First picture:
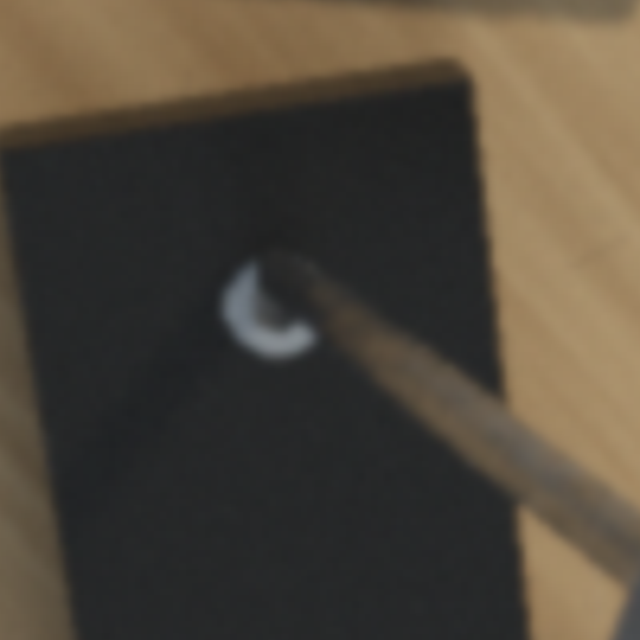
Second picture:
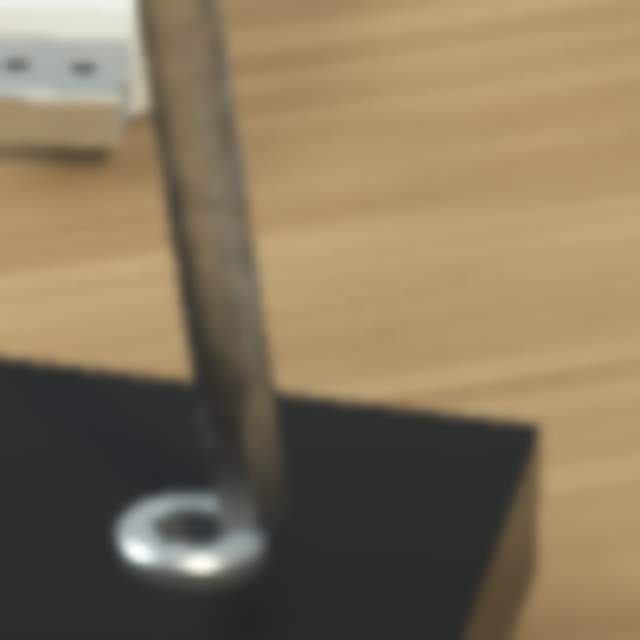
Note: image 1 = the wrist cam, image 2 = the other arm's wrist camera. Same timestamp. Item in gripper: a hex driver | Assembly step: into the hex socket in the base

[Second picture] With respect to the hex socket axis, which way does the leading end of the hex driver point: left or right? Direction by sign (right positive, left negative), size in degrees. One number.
7
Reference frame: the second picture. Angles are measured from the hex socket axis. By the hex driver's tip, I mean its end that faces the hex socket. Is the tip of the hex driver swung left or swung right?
It's swung right.
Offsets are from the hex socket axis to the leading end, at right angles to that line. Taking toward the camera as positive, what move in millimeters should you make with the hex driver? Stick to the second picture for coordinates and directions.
-0.9 mm
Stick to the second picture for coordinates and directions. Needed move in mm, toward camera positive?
-0.9 mm
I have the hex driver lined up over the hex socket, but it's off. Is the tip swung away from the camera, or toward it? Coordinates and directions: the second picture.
Away from the camera.
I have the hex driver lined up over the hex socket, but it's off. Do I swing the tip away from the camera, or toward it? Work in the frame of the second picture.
Toward the camera.
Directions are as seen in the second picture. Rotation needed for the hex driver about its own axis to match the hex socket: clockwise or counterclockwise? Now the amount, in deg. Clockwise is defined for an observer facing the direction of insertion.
Can't tell exactly from this view: somewhere between 13° clockwise and 15° counterclockwise. A closer look or another angle would help.
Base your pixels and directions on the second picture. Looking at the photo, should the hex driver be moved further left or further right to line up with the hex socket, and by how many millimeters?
Further left, 3.7 mm
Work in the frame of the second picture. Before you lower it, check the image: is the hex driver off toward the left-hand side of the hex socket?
No
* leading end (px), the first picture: (275, 271)
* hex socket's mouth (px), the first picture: (278, 307)
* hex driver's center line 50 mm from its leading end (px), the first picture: (520, 461)
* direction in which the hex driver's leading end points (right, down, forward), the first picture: [-0.26, -0.32, 0.91]
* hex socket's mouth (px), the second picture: (191, 527)
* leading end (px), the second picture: (252, 512)
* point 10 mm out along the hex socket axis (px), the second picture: (192, 383)
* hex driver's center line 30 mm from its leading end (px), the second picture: (195, 127)
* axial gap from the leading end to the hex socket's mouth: 1.7 mm
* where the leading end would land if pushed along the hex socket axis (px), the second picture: (252, 536)
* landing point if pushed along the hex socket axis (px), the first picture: (274, 266)
